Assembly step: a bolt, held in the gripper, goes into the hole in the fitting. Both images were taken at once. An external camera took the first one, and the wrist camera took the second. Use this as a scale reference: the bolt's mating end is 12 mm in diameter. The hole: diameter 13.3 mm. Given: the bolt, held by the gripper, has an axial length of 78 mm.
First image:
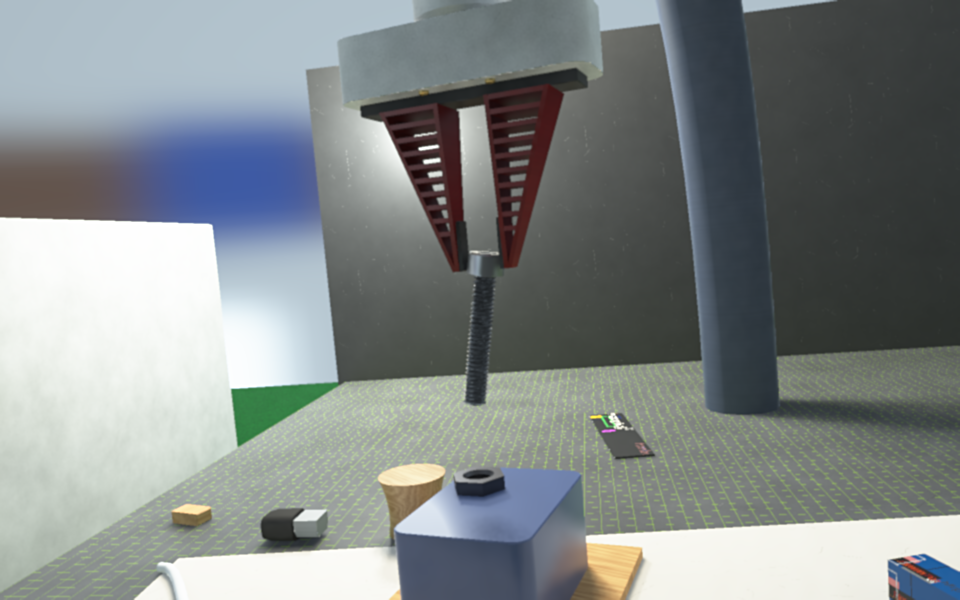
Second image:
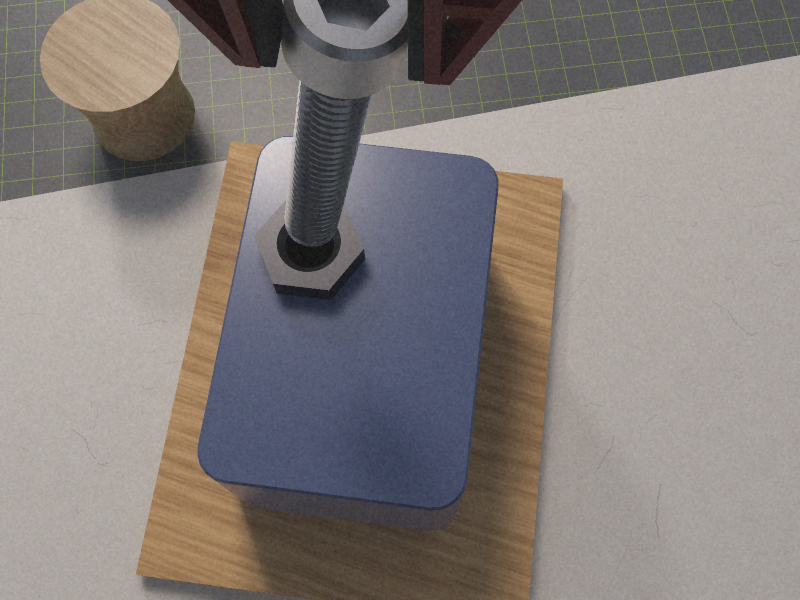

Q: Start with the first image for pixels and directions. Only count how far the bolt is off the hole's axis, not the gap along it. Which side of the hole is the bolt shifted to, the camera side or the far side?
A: The camera side, 15.0 mm.
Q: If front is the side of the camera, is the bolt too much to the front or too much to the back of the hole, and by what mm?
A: Too much to the front, 15.0 mm.
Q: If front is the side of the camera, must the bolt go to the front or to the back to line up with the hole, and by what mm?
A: To the back, 15.0 mm.
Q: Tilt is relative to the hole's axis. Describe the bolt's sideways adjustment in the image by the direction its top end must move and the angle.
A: Left, 9.4°
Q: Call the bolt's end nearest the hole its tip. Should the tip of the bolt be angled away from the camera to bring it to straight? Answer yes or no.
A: no
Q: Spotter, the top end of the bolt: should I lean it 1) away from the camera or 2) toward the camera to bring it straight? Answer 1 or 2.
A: 1
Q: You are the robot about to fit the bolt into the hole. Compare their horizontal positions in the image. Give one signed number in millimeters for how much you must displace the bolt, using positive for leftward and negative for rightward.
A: +1.4 mm
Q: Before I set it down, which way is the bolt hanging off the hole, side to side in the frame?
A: Right
